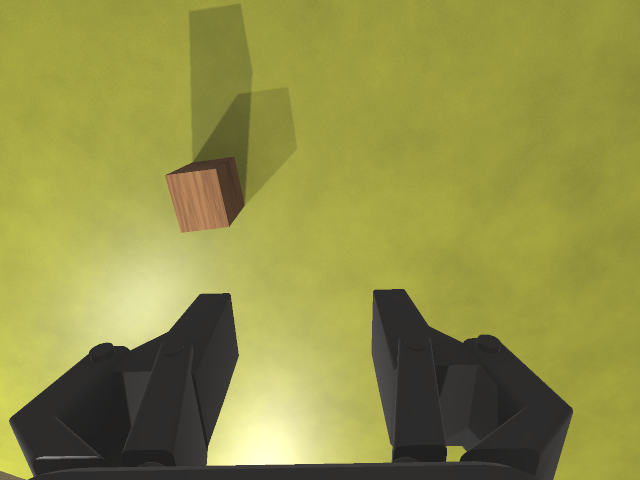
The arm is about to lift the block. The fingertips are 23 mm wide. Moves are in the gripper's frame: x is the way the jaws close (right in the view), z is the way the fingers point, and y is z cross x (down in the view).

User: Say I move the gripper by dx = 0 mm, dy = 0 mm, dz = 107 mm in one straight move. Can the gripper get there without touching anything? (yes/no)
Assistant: yes

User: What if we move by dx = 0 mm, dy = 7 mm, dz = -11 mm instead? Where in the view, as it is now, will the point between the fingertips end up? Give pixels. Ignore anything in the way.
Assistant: (302, 368)

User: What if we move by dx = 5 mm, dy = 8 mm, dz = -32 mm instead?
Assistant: (319, 437)
